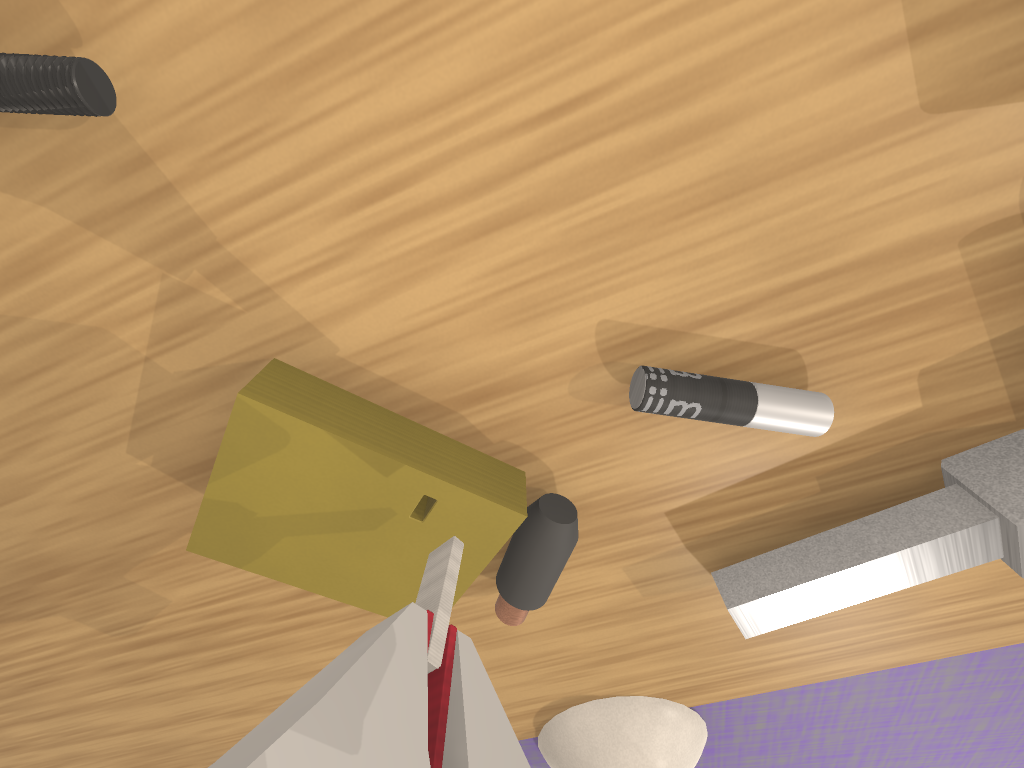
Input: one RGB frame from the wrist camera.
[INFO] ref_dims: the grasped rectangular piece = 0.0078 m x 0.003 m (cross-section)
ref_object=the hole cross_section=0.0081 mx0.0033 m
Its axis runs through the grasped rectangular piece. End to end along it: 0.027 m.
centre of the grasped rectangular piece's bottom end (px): (446, 547)
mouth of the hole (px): (422, 509)
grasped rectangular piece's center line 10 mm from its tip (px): (438, 585)
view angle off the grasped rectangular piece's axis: 44 deg
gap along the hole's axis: 11 mm
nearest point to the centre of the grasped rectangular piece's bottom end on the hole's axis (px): (414, 546)
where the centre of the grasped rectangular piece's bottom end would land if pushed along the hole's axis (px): (452, 510)
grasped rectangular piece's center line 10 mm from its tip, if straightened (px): (440, 589)
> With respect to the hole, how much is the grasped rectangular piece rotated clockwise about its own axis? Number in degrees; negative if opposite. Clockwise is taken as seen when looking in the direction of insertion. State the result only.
+17
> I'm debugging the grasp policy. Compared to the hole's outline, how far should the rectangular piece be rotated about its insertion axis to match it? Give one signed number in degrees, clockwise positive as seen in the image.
-17°
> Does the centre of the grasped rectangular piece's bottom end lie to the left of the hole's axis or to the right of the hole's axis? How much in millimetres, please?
right, 7 mm
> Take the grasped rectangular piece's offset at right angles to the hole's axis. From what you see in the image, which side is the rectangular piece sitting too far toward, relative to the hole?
The right
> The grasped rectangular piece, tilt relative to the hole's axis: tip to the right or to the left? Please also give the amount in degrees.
right, 4 deg
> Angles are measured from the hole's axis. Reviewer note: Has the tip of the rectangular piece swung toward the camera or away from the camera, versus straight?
The tip has swung 6° away from the camera.
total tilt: 7 deg
